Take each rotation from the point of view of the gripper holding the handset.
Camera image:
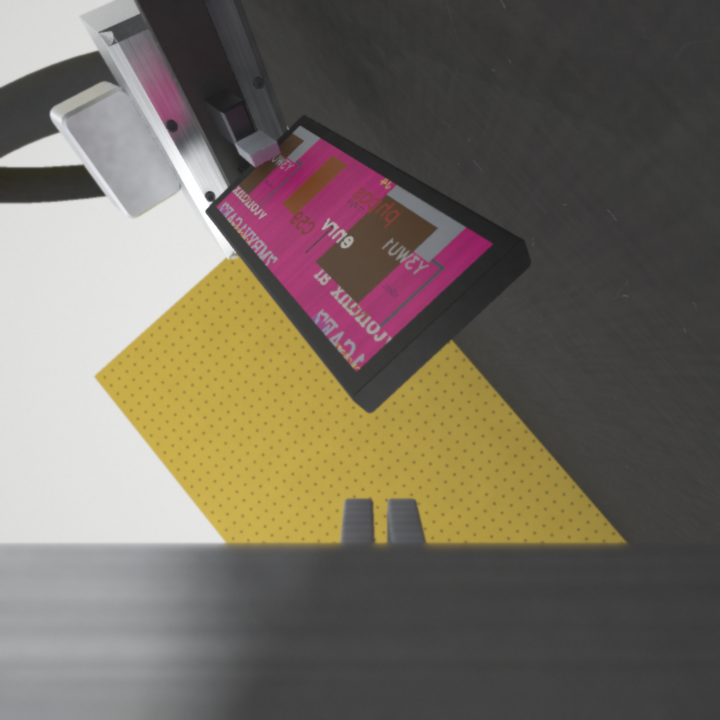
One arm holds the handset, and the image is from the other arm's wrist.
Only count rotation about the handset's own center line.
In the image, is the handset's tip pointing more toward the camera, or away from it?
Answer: Toward

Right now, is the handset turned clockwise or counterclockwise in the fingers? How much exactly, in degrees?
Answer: 15.8° clockwise
